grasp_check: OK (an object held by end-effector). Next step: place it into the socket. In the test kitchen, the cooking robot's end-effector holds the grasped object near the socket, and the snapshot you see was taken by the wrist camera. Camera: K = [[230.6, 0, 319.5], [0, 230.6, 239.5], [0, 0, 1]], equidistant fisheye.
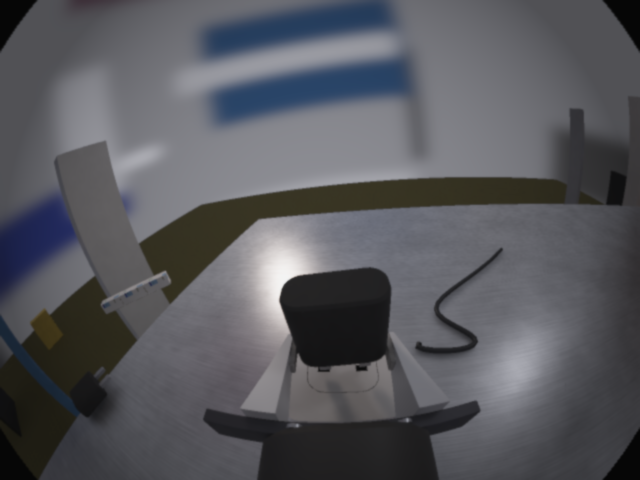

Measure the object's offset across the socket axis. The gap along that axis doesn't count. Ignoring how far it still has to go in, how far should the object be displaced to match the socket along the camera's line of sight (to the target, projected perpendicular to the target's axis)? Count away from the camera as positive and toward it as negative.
+1.1 mm
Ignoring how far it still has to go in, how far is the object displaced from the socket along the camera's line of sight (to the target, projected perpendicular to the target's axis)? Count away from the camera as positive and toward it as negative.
-1.1 mm
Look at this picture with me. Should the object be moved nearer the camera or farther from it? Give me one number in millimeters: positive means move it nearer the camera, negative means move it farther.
-1.1 mm
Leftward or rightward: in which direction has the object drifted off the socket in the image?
Rightward
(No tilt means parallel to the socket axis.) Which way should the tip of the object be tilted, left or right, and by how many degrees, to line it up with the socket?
Left, 7 degrees
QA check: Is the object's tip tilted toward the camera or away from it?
The tip is tilted 4° away from the camera.
